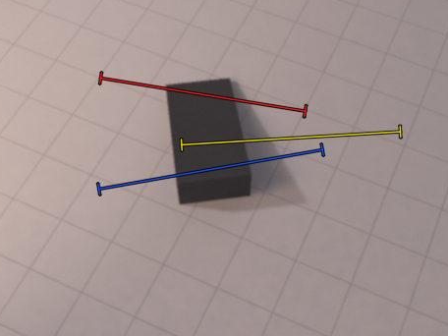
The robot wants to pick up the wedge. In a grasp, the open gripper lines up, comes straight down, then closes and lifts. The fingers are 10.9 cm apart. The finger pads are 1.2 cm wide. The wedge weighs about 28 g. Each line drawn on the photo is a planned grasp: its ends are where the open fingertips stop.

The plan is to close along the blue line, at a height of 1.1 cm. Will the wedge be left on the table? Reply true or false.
false
